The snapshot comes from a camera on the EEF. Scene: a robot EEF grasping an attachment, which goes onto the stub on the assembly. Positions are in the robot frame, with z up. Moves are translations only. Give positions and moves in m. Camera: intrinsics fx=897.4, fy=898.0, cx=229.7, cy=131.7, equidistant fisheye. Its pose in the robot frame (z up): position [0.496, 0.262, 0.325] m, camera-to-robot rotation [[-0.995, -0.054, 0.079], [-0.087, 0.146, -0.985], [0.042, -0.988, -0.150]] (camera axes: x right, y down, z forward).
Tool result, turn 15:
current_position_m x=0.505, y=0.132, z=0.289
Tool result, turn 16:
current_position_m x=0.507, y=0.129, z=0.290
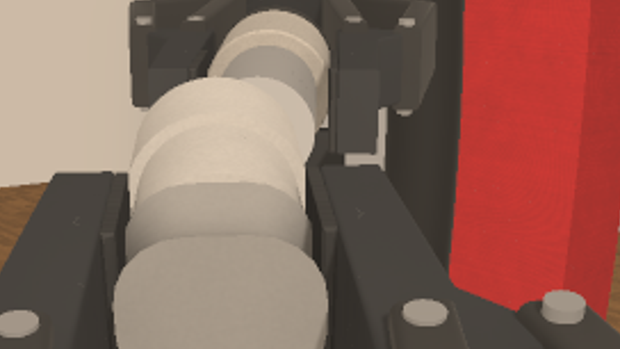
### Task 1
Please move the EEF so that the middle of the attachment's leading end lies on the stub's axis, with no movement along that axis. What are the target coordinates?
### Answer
x=0.501, y=0.129, z=0.286
